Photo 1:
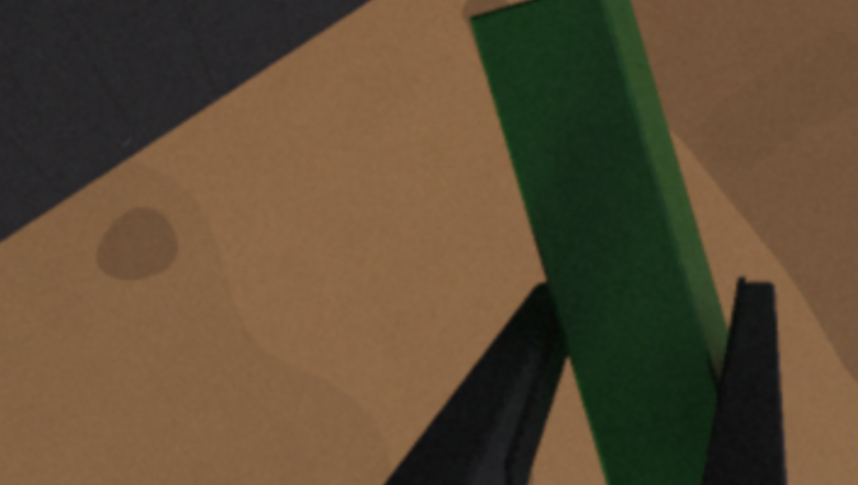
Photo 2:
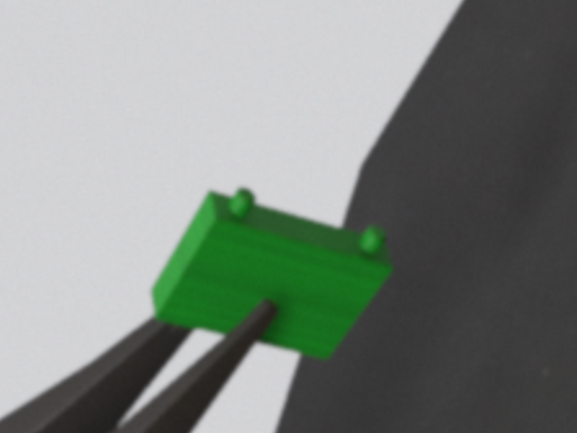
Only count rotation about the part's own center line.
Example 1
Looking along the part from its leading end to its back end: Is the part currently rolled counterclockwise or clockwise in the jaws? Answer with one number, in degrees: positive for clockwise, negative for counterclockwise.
17

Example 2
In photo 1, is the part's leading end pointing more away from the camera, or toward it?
away

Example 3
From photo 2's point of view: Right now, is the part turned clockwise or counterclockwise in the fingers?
clockwise

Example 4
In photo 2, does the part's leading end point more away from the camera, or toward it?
toward

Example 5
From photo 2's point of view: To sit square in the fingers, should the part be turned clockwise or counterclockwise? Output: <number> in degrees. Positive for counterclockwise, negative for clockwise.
17
